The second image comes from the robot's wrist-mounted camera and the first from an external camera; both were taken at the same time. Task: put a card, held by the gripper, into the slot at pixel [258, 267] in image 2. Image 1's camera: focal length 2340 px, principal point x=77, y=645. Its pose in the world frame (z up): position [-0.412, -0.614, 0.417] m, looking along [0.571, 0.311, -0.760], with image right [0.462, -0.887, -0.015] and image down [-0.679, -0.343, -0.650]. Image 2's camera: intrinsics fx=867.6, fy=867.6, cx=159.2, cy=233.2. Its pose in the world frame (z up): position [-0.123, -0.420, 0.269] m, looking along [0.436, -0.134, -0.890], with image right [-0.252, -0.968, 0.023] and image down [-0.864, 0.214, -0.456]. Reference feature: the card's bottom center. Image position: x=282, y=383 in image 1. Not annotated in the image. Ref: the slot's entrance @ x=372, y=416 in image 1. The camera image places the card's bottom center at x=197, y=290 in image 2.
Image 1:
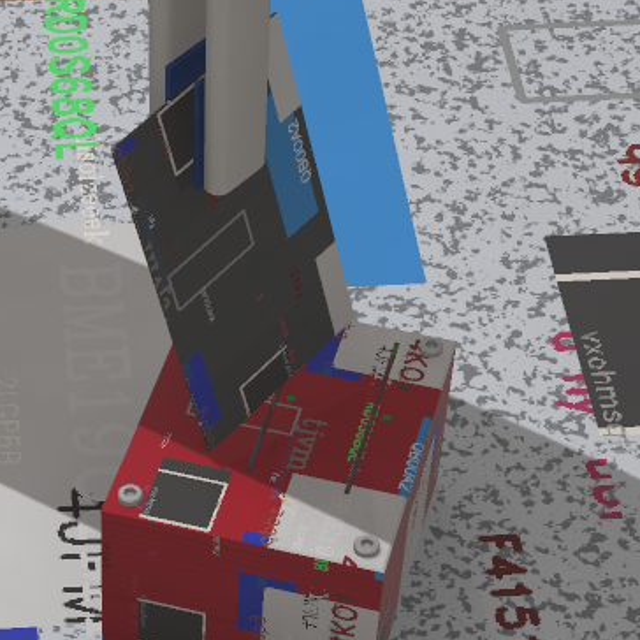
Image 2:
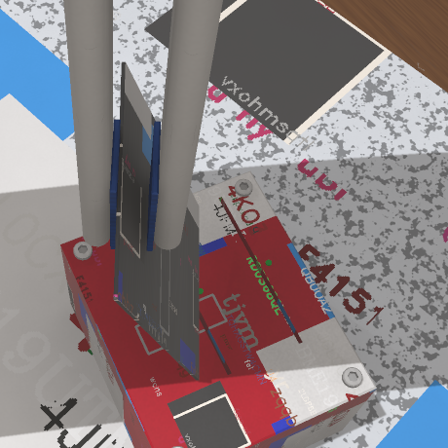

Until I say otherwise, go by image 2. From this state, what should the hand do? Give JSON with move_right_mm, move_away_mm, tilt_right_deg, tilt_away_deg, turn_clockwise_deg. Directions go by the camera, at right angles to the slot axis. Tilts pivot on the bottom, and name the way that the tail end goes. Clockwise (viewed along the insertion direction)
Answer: {"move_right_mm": 16.5, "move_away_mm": 14.8, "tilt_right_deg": 13, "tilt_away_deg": 10, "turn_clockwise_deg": -26}
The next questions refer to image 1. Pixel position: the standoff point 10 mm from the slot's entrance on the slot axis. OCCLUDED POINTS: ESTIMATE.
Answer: x=376, y=385
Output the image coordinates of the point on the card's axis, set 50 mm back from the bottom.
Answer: x=234, y=214
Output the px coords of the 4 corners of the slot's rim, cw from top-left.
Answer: x=394, y=344, x=399, y=345, x=350, y=491, x=344, y=490
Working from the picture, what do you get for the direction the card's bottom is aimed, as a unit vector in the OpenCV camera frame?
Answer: [0.28, 0.69, 0.67]
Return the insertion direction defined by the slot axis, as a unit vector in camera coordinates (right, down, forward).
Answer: [0.02, 0.65, 0.76]
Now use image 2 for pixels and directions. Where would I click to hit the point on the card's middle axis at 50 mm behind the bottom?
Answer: x=159, y=233
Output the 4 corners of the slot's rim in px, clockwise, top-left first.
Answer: x=219, y=200, x=223, y=199, x=301, y=339, x=297, y=340
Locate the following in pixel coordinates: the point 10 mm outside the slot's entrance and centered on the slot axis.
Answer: x=262, y=253
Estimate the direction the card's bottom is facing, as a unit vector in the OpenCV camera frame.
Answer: [0.23, 0.34, 0.91]
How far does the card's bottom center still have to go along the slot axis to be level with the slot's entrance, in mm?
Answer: 5.9 mm
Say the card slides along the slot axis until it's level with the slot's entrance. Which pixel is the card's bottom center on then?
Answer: x=196, y=297
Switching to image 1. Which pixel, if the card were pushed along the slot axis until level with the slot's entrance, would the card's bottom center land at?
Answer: x=281, y=401
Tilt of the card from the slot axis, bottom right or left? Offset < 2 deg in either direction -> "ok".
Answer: Right
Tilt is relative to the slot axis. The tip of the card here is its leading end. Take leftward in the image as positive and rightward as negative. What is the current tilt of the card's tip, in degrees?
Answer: -15.7°
